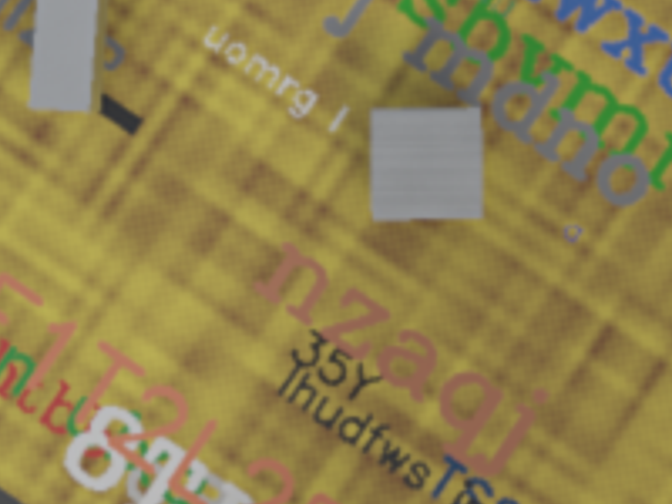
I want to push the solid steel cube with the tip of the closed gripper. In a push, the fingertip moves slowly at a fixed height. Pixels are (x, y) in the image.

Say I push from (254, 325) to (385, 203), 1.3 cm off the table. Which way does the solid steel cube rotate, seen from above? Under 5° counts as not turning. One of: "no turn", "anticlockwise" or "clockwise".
no turn
